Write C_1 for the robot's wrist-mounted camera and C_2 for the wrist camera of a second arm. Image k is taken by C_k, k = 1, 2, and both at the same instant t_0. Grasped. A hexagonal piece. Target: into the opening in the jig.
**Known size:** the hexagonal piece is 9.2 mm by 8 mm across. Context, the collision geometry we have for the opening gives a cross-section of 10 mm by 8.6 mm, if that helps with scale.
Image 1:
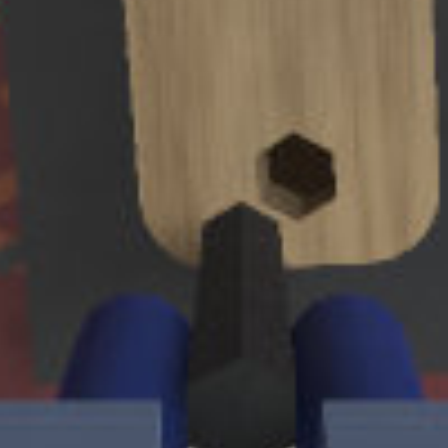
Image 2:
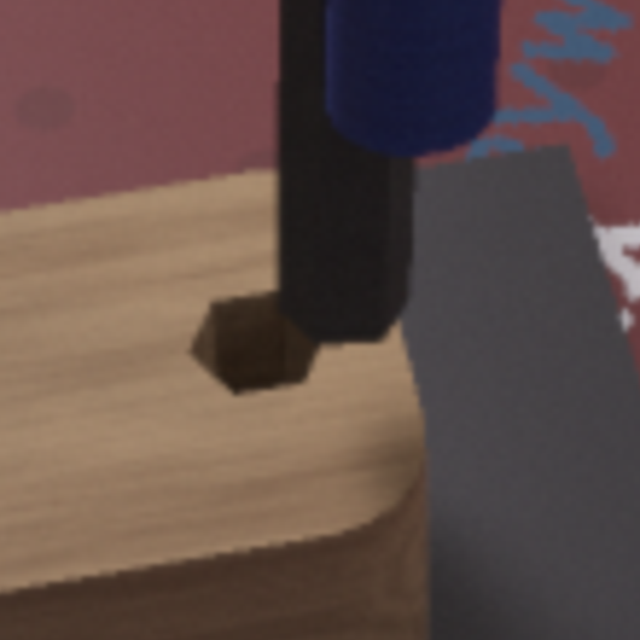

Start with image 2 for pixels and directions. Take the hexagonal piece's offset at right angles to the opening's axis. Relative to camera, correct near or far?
Far

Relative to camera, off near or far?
Near

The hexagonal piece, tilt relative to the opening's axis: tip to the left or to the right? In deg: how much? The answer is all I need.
left, 2.5°

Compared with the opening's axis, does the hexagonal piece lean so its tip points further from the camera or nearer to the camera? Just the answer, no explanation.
nearer

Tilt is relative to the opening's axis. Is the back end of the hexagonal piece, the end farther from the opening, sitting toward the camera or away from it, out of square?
Away from it

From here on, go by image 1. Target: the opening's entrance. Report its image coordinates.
(295, 177)

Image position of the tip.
(241, 243)

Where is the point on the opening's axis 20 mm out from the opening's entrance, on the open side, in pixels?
(280, 211)

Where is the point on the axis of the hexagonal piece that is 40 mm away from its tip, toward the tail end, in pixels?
(241, 376)

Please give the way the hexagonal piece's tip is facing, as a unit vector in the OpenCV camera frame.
[0.00, -0.24, 0.97]

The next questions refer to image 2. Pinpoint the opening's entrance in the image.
(257, 342)

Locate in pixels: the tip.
(342, 302)

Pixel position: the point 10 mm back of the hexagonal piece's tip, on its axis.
(345, 195)

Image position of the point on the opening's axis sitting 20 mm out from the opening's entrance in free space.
(247, 155)

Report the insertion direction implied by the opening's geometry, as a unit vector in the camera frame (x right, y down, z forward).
[0.02, 0.64, 0.77]

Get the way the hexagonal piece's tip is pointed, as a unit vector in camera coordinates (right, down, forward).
[-0.02, 0.72, 0.69]

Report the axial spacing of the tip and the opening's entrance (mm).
9 mm

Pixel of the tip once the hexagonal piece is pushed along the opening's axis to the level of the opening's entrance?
(345, 388)

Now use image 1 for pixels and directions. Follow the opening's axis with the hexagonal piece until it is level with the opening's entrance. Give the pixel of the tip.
(250, 226)

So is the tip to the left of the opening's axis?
yes
